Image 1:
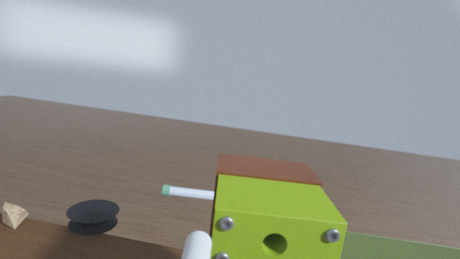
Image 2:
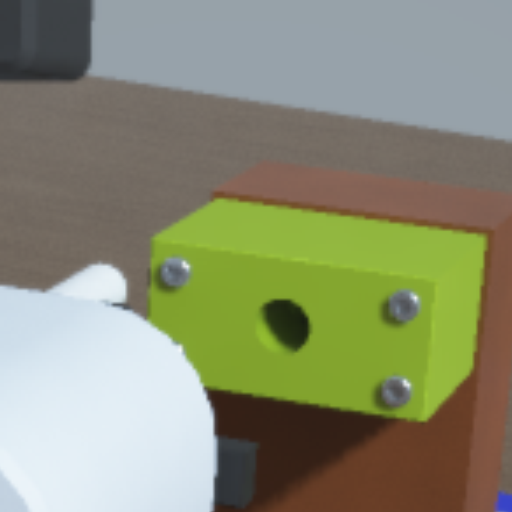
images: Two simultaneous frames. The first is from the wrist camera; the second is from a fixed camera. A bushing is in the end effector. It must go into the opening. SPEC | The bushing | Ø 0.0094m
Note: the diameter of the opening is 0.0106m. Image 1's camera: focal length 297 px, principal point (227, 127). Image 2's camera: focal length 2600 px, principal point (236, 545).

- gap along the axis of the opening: 13.1 mm
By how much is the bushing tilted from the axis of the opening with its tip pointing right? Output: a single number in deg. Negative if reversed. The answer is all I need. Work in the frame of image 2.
0
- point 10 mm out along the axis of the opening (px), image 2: (266, 339)
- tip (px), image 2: (101, 289)
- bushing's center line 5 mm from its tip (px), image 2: (92, 295)
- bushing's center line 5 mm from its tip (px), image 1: (197, 250)
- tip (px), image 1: (198, 242)
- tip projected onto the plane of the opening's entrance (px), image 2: (126, 273)
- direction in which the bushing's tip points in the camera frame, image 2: [0.31, -0.31, 0.90]
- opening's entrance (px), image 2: (282, 326)
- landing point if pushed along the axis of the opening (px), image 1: (202, 224)
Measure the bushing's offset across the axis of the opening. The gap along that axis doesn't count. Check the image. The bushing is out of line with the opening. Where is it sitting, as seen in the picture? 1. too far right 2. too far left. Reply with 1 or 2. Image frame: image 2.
2
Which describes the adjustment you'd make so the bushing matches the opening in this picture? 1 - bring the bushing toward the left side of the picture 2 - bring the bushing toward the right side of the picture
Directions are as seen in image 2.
2
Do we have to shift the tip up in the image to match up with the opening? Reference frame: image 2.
no
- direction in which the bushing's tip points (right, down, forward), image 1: [0.01, -0.20, 0.98]
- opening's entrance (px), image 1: (274, 244)
